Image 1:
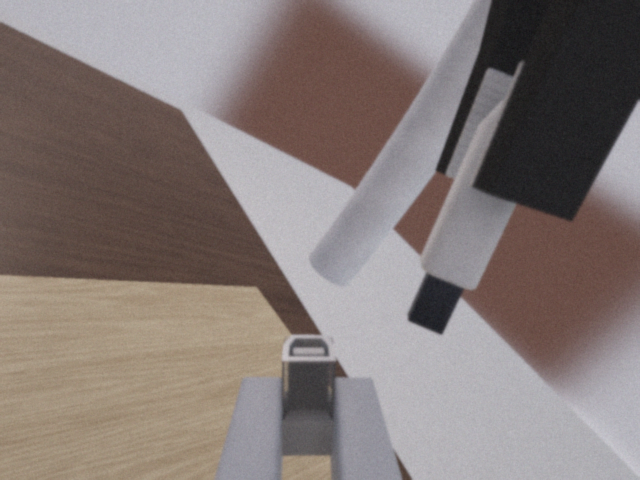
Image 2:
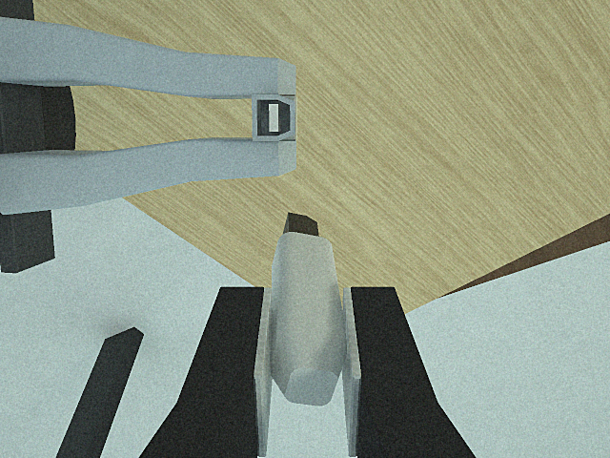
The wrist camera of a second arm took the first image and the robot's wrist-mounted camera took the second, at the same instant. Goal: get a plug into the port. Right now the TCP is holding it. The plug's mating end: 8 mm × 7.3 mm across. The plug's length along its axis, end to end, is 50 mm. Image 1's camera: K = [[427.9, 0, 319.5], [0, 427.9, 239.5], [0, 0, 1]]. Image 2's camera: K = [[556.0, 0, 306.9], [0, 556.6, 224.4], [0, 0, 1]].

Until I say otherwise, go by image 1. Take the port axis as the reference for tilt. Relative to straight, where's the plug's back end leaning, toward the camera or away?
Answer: It's leaning away from the camera.
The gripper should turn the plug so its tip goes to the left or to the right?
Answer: So the tip goes to the right.
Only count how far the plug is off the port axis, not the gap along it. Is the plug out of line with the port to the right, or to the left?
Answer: right
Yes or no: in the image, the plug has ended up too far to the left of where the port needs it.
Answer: No
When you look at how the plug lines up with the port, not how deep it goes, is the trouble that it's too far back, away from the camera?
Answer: Yes
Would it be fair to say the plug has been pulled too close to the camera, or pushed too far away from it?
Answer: pushed
